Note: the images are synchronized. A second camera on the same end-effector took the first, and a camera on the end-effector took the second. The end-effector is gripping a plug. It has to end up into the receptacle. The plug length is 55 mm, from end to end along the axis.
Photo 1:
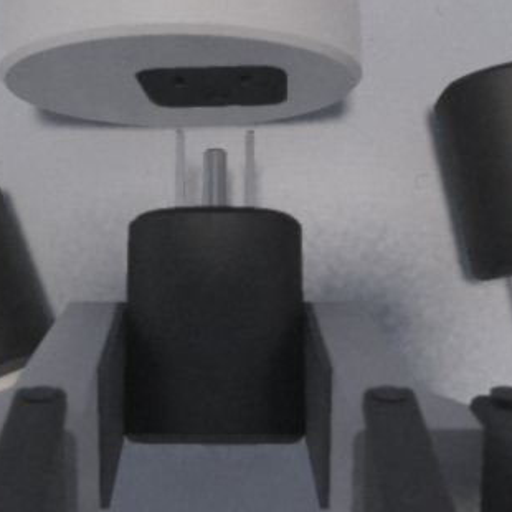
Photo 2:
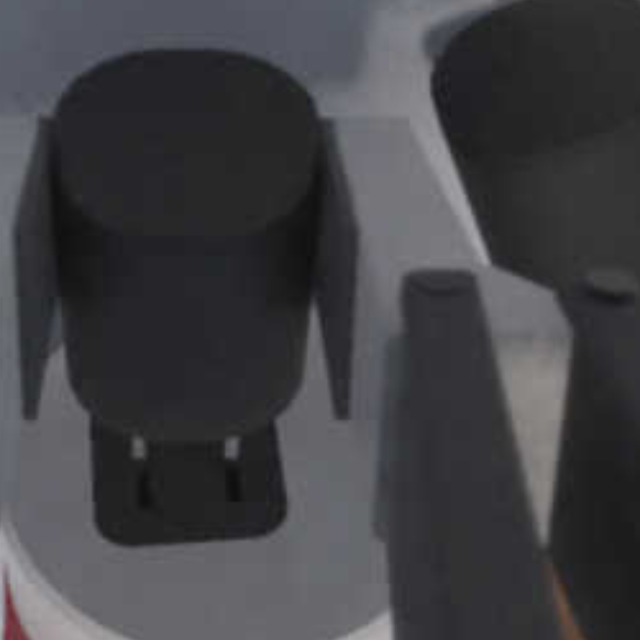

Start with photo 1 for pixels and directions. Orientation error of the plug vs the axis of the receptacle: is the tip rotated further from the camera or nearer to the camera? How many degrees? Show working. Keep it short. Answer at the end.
If it were straight, the plug would be seen about 78° from end-on
It's seen about 74° from end-on
Its rear end leans 78 - 74 = 4° nearer to the camera, so its tip points further from the camera
Final answer: Further, 4°
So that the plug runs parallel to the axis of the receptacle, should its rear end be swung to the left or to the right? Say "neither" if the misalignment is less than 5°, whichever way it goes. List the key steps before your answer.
Tip at (215, 142)
50 mm back along its center line: (214, 415)
If it were straight, that would be at (216, 415)
The difference has a component of 1.6 px to the left
At about 5.63 px/mm, that's 1.6 / 5.63 = 0.3 mm
Its rear end leans asin(0.3 / 50) = 0° that way
Final answer: neither
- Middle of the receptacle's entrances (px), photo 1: (214, 88)
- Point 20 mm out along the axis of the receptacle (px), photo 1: (215, 192)
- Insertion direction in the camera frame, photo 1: [0.00, -0.98, 0.18]
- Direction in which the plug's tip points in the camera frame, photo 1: [0.00, -0.97, 0.26]
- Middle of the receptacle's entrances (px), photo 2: (185, 456)
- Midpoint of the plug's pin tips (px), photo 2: (185, 409)
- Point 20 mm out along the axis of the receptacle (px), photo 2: (185, 367)
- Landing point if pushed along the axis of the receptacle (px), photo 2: (185, 454)
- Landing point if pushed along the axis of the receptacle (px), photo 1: (214, 88)
